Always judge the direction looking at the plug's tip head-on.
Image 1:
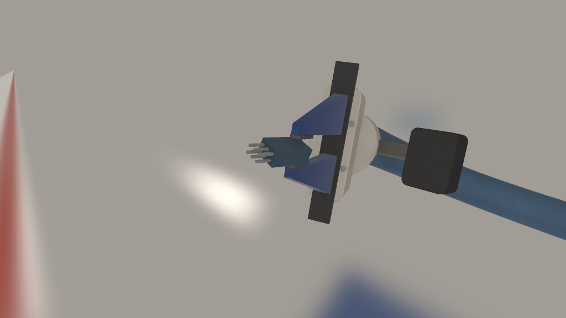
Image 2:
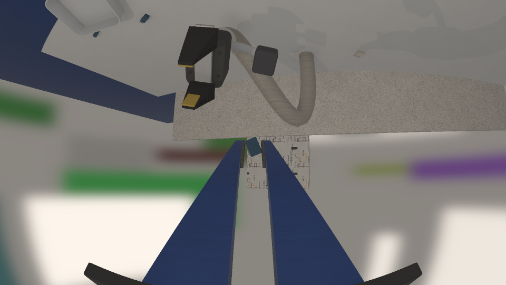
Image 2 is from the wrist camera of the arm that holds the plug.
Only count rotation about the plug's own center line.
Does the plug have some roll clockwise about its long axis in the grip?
yes

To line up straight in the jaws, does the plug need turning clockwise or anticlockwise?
anticlockwise

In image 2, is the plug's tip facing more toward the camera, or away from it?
away
